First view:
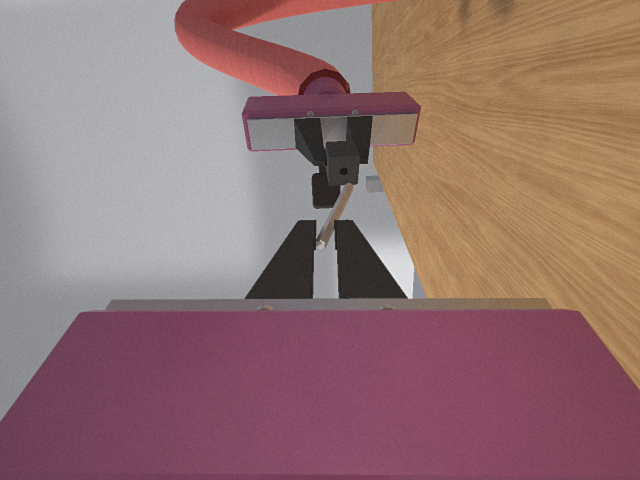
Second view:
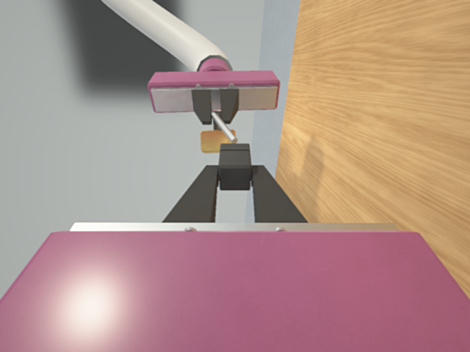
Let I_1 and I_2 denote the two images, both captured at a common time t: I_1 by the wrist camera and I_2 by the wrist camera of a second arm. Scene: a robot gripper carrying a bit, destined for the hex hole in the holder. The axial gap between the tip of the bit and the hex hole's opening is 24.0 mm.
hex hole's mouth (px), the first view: [343, 171]
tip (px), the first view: [349, 186]
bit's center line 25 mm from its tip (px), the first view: [337, 211]
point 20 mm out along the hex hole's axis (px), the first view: [348, 188]
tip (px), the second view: [234, 141]
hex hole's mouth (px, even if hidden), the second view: [234, 155]
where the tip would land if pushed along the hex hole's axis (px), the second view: [234, 160]
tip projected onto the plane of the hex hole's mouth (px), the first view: [343, 166]
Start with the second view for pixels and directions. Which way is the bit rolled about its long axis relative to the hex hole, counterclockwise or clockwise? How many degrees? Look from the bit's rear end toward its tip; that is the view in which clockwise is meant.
Unclear from this view: probably between 12 deg clockwise and 19 deg counterclockwise. A closer look or another angle would help.
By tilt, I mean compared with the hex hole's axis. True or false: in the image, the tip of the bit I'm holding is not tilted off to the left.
True
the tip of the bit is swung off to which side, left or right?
right
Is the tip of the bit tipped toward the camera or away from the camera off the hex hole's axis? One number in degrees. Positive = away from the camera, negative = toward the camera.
-1
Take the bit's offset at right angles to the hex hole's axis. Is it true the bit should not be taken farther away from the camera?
Yes
